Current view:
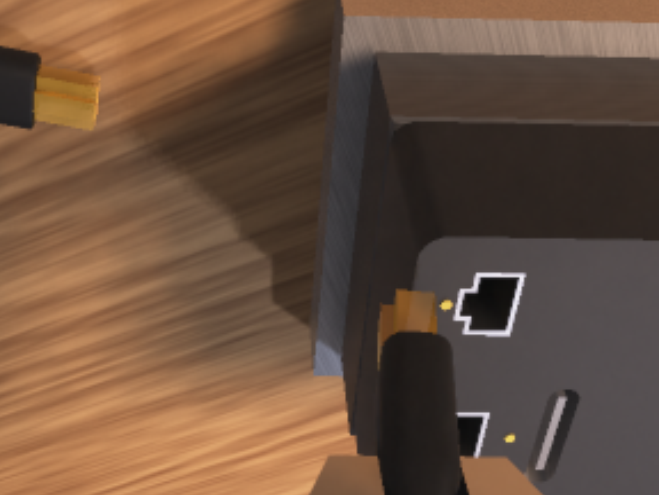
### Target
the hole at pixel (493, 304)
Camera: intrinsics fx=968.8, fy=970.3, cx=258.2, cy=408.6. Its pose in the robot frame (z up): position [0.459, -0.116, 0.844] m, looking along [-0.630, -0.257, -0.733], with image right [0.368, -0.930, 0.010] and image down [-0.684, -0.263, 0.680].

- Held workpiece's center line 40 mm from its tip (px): [415, 484]
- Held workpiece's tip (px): [411, 317]
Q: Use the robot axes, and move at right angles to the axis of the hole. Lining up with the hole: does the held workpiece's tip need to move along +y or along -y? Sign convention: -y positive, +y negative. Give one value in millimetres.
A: 14.2
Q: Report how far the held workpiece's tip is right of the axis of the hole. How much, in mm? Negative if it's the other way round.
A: -14.3
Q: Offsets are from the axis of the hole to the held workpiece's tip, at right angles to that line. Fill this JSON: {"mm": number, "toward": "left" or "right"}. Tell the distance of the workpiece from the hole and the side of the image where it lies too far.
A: {"mm": 14.3, "toward": "left"}
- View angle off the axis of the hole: 39°
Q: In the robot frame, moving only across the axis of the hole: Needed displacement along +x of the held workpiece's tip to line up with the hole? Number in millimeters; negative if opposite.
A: 5.4
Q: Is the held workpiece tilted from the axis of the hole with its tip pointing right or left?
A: Right
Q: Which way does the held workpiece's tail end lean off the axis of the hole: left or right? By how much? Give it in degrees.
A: Left, 6°
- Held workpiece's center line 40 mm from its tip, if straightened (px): [445, 486]
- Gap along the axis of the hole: 3.8 mm
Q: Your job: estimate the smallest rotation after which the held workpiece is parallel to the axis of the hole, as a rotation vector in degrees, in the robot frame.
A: [6, 2, 0]
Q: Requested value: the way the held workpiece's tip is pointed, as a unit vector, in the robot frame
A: [0.04, -0.11, -0.99]
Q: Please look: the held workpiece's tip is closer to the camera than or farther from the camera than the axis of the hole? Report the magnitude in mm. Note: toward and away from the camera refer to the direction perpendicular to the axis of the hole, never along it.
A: Closer, 5.1 mm
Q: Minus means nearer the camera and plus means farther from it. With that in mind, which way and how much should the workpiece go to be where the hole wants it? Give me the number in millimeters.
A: +5.1 mm
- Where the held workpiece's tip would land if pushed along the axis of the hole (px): [408, 304]
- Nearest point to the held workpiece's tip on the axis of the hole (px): [497, 317]
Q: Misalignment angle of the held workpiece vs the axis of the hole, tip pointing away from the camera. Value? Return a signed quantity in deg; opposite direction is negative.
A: 2
